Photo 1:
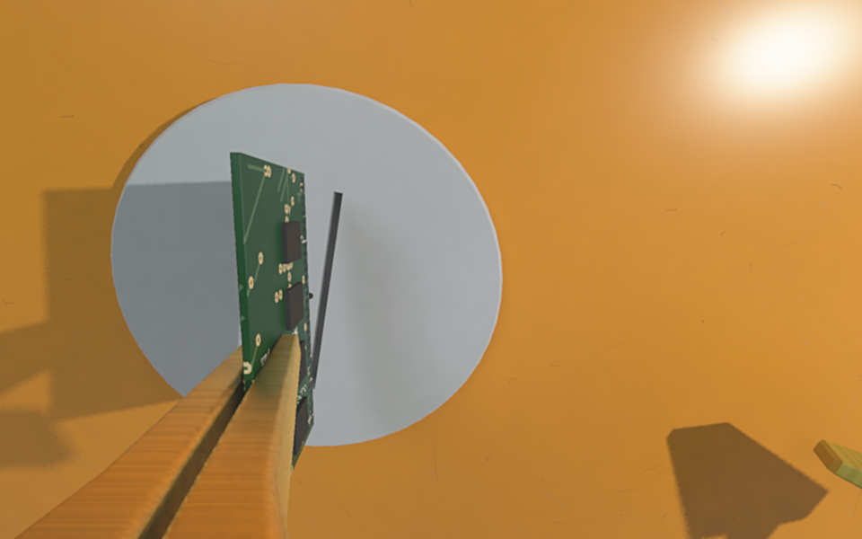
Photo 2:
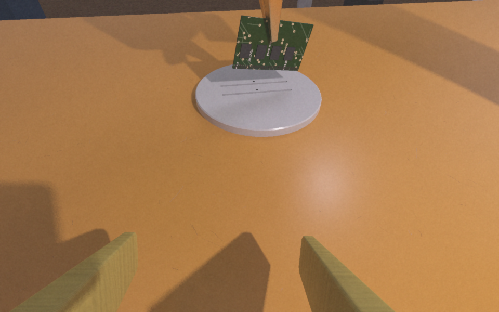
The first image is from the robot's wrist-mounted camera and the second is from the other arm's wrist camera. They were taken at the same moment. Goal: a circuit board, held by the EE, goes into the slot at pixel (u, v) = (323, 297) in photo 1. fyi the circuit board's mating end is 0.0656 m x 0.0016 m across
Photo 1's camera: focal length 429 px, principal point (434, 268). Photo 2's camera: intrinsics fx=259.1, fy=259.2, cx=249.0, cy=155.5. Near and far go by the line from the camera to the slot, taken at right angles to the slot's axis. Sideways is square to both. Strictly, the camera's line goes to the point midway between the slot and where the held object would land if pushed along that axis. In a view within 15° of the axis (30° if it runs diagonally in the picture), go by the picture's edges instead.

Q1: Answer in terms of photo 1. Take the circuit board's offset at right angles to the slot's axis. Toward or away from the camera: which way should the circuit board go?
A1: Away from the camera
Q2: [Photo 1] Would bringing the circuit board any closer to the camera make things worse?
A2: Yes
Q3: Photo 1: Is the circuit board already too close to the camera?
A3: Yes
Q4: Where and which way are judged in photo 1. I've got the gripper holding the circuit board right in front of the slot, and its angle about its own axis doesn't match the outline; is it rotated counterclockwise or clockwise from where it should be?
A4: It's rotated 11° counterclockwise from where it should be.
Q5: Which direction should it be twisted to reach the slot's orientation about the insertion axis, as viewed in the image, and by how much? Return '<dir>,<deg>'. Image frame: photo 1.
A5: clockwise,11
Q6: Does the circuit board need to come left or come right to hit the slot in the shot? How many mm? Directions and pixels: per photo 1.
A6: Right, 3.4 mm
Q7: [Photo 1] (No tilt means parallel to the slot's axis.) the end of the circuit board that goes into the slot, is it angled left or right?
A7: right
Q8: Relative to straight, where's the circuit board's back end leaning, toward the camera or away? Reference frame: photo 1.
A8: It's leaning toward the camera.
